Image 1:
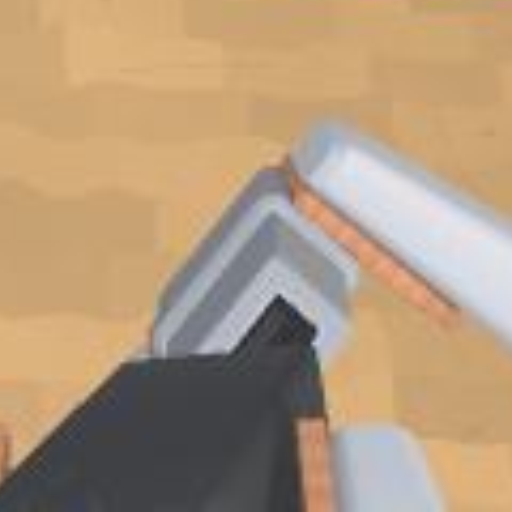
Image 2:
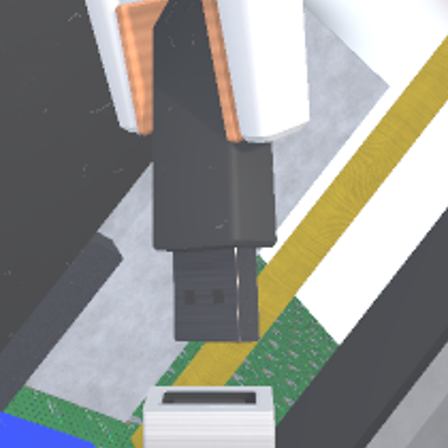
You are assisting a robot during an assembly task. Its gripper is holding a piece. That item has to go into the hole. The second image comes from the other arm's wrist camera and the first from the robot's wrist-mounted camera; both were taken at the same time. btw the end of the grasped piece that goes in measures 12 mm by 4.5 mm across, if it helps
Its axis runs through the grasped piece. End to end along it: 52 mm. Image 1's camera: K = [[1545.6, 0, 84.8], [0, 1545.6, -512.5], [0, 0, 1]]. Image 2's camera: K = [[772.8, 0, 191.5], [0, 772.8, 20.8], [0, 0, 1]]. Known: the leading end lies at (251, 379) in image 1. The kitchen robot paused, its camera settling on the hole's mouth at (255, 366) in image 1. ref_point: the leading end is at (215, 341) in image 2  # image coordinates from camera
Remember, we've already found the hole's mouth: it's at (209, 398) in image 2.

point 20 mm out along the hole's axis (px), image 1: (255, 475)
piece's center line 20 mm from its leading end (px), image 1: (202, 451)
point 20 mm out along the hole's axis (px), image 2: (205, 243)
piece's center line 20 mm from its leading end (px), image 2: (212, 190)
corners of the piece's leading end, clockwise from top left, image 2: (172, 340), (195, 339), (261, 341), (238, 343)
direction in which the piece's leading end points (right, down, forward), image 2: [0.02, 0.94, -0.34]
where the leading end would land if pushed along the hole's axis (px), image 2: (217, 394)
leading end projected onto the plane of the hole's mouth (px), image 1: (252, 346)
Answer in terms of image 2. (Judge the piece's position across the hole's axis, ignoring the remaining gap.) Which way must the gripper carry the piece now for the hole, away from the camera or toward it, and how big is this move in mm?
Toward the camera, 1.2 mm.
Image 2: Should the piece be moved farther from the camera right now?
No
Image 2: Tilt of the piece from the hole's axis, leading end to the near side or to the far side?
near side
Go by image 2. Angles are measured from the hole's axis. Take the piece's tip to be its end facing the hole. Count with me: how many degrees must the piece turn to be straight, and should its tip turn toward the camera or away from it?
13 degrees, away from the camera.
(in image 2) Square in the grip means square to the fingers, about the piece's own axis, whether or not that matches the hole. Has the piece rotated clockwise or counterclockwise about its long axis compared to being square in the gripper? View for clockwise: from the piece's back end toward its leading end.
counterclockwise
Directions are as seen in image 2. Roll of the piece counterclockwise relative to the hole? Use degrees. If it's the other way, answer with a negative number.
-40
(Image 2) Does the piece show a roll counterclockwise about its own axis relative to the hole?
no
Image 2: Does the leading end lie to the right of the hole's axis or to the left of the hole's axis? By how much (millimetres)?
1.1 mm right
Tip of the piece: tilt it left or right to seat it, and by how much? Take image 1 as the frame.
Left by 10°
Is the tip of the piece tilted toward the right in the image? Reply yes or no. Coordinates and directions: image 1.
yes
